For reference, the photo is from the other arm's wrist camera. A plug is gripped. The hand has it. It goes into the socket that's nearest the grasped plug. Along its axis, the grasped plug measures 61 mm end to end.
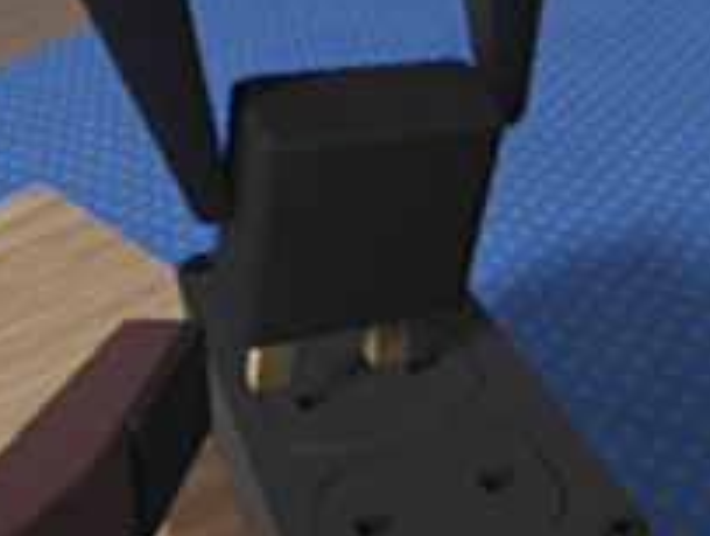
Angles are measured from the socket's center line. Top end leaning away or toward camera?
toward
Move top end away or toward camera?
away
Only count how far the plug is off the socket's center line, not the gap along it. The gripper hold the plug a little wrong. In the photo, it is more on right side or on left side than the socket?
Left side
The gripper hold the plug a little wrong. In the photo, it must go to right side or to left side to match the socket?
Right side
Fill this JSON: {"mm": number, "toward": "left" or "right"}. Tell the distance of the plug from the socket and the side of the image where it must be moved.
{"mm": 7.5, "toward": "right"}
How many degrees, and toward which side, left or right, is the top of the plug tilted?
13 degrees, right
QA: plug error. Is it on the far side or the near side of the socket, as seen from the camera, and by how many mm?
Near side, 6.3 mm
